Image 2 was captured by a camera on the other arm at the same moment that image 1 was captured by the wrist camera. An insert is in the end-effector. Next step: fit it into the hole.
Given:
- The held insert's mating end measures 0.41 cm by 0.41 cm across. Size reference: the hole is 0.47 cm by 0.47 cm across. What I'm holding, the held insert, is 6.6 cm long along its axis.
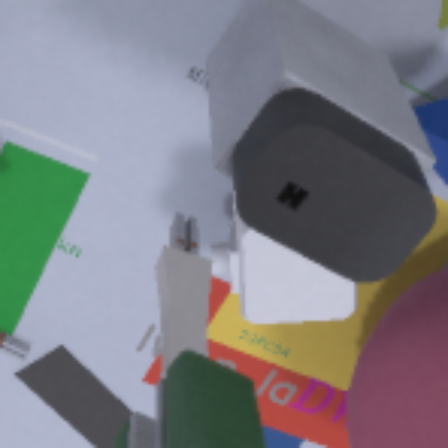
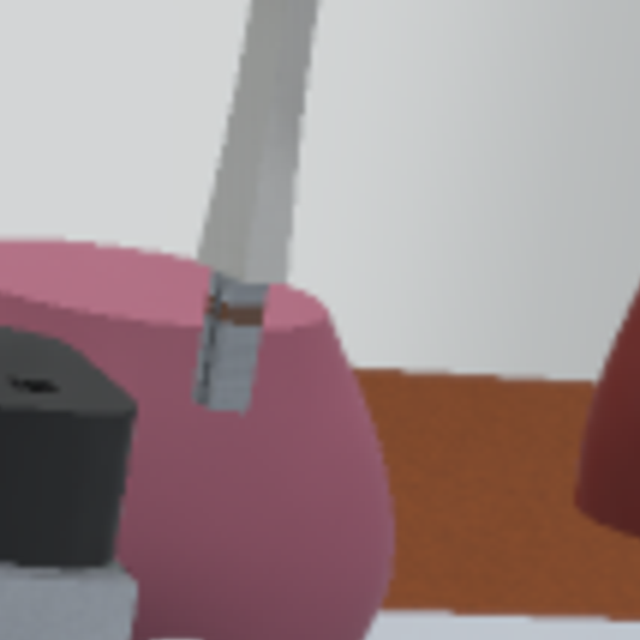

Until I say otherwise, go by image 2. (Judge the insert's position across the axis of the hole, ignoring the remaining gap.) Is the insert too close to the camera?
Yes.

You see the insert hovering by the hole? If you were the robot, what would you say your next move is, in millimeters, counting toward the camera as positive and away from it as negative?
-10 mm

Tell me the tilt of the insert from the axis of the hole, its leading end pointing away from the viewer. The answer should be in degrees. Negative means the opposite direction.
0

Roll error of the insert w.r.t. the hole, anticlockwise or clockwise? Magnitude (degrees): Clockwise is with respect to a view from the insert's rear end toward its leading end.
Can't tell exactly from this view: somewhere between 16° clockwise and 22° anticlockwise. A closer look or another angle would help.
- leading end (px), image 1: (183, 223)
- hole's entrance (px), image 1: (292, 196)
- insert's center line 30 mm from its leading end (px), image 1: (184, 318)
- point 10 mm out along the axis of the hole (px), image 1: (297, 223)
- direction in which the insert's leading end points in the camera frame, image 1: [0.00, -0.63, 0.77]
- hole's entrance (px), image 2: (33, 385)
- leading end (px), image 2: (219, 406)
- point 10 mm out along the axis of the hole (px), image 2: (47, 293)
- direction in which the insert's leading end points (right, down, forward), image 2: [-0.11, 0.97, 0.20]
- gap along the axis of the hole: 3 mm
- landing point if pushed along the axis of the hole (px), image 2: (214, 437)
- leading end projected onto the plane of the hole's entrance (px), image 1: (183, 214)
